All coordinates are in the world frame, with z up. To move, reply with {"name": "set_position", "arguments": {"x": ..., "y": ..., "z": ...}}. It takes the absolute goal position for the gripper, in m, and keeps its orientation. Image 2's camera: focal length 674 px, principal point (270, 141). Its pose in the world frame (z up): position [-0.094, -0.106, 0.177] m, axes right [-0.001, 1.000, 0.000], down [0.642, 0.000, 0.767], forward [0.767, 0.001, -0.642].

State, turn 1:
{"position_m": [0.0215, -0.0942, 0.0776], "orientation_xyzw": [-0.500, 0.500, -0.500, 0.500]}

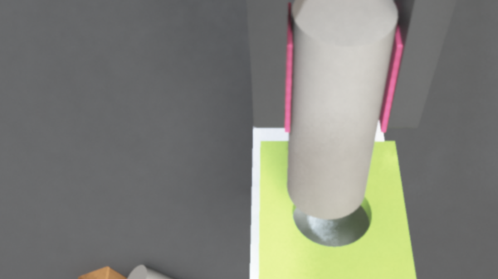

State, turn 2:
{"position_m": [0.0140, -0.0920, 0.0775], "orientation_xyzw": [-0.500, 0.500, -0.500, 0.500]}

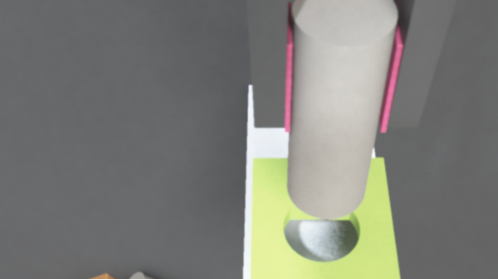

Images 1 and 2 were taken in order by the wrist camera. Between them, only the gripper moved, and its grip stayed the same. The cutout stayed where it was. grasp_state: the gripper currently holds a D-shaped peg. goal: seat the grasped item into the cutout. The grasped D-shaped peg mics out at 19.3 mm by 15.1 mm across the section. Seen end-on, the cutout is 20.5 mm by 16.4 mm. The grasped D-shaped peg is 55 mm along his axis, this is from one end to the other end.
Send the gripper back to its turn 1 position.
{"name": "set_position", "arguments": {"x": 0.0215, "y": -0.0942, "z": 0.0776}}

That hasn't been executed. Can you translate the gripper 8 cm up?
{"name": "set_position", "arguments": {"x": 0.0140, "y": -0.0920, "z": 0.1575}}

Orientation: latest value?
[-0.500, 0.500, -0.500, 0.500]

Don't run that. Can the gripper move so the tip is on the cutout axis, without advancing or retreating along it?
{"name": "set_position", "arguments": {"x": 0.0140, "y": -0.0920, "z": 0.0778}}
